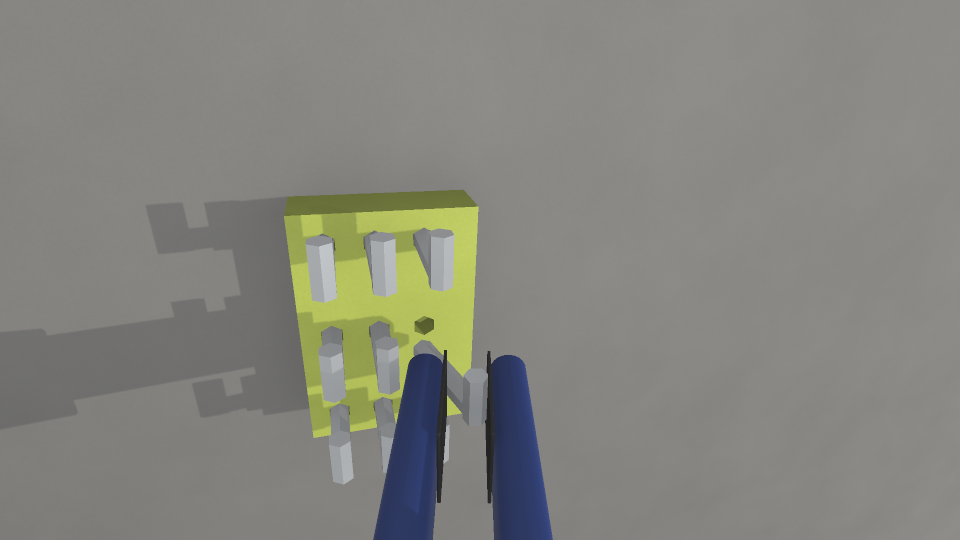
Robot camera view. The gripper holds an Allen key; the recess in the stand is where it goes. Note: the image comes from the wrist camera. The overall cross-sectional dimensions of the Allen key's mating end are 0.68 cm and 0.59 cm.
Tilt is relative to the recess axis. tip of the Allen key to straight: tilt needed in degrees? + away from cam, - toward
+5°

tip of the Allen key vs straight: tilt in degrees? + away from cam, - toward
-5°

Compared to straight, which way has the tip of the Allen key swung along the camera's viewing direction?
Toward the camera

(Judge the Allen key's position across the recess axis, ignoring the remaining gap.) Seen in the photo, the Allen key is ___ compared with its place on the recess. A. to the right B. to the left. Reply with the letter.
B

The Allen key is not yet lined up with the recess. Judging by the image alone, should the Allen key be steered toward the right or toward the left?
Toward the right

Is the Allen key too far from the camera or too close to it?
Too far from the camera, by 3.4 mm.

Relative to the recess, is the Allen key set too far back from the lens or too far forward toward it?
Too far back from the lens, 3.4 mm.

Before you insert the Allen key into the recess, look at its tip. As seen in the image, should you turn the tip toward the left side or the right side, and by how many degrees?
The right side, 16 degrees

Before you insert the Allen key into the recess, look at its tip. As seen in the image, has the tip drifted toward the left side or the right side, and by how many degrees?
The left side, 16 degrees

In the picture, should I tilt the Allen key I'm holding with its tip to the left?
No
